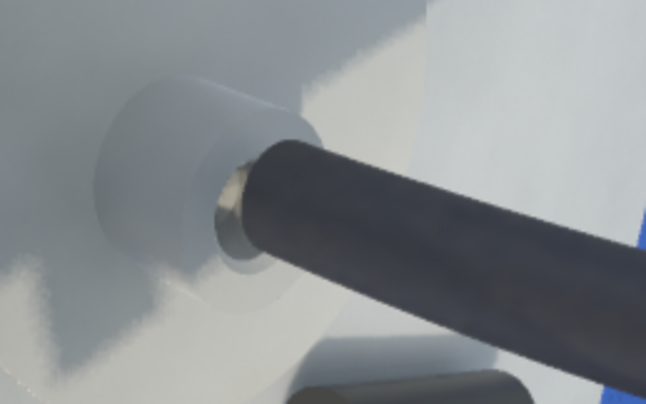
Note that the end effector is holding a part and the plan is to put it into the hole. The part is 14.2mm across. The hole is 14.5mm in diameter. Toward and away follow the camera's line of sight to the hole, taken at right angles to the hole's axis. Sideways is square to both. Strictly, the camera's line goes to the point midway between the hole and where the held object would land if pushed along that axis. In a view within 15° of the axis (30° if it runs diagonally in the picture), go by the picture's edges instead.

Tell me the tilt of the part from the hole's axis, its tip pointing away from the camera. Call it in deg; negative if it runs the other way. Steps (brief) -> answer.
Tip at (282, 196)
30 mm back along its center line: (485, 272)
If it were straight, that would be at (485, 276)
The difference has a component of 1.8 px closer to the camera
At about 4.5 px/mm, that's 1.8 / 4.5 = 0.4 mm
Its tail end leans asin(0.4 / 30) = 1° that way, so its tip points farther from the camera
Final answer: 1
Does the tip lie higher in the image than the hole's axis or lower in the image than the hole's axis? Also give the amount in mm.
3.1 mm higher
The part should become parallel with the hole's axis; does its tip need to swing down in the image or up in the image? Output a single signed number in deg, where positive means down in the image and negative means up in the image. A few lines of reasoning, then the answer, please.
Tip at (282, 196)
30 mm back along its center line: (485, 272)
If it were straight, that would be at (485, 276)
The difference has a component of 4.2 px up in the image
At about 9.39 px/mm, that's 4.2 / 9.39 = 0.4 mm
Its tail end leans asin(0.4 / 30) = 1° that way, so its tip points down in the image
Final answer: -1
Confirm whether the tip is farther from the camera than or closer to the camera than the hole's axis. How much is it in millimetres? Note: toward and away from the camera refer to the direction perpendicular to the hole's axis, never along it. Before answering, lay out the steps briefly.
Tip at (282, 196), hole at (260, 213)
Gap along the axis ≈ 11.8 mm
Pushed straight in, it lands at (218, 169)
Its miss has a component of 54.7 px closer to the camera
Scale that way ≈ 5.1 px/mm
Offset = 54.7 / 5.1 = 10.7 mm
Final answer: 10.7 mm closer
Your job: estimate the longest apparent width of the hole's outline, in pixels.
106
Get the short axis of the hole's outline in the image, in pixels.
69
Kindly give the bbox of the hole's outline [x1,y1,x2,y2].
[222, 161, 296, 264]
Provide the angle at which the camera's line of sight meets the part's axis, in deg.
49
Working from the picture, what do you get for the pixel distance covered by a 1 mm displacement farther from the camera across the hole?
4.8
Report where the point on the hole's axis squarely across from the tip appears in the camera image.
(323, 241)
